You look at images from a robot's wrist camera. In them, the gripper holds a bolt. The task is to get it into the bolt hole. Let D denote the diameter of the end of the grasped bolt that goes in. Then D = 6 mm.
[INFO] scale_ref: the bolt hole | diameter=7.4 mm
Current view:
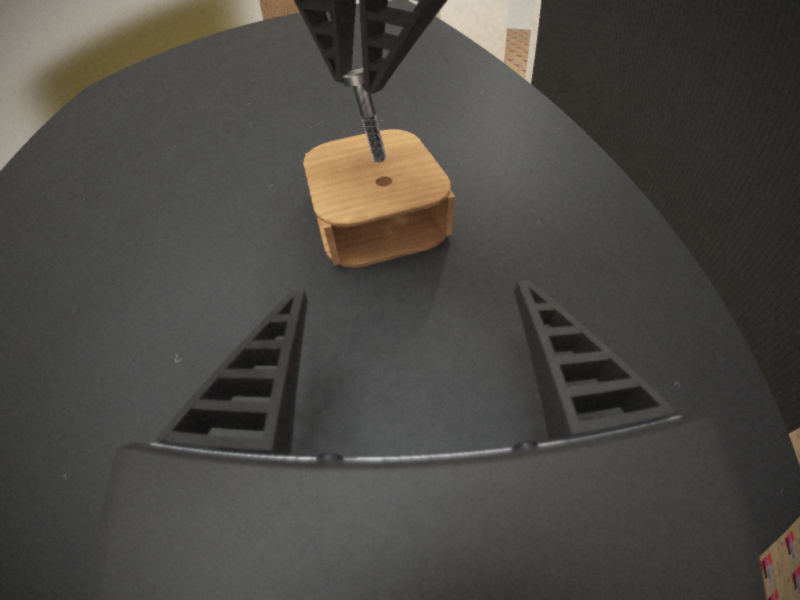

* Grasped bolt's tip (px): x=380, y=159
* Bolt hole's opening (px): x=383, y=181
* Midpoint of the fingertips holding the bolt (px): x=357, y=84
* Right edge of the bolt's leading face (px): x=386, y=158
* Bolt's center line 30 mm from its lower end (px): x=362, y=91
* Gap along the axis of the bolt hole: 0.011 m
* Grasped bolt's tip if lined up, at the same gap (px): x=381, y=159
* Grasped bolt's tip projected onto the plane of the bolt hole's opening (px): x=382, y=181
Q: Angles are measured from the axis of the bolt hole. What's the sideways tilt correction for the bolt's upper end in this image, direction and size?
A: Right, 8.2°
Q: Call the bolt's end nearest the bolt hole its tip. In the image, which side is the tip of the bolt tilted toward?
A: Right
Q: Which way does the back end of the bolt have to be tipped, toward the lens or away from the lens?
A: Toward the lens
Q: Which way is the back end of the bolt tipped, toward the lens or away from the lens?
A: Away from the lens
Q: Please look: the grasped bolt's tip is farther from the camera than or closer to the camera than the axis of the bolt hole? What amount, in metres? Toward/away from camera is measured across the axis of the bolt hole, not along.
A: 0.000 m
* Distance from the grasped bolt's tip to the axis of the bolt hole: 0.001 m
